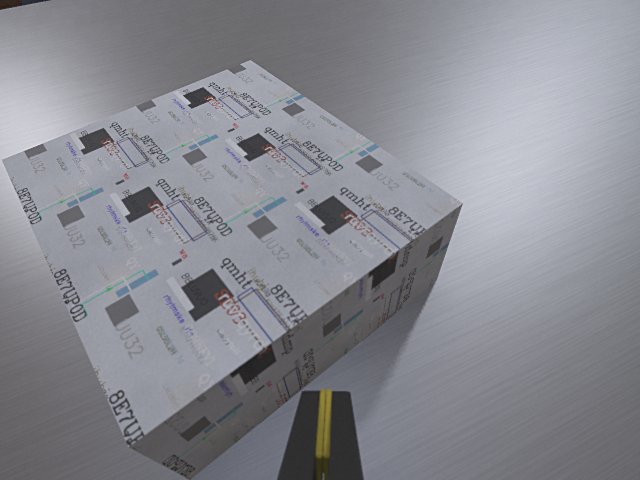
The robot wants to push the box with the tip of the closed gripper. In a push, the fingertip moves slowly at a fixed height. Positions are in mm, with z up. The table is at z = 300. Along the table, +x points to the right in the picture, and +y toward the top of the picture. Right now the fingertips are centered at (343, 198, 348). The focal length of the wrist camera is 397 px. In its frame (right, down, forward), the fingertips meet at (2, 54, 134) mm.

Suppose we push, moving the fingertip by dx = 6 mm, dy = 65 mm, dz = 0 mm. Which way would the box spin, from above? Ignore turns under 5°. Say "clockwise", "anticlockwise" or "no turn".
anticlockwise
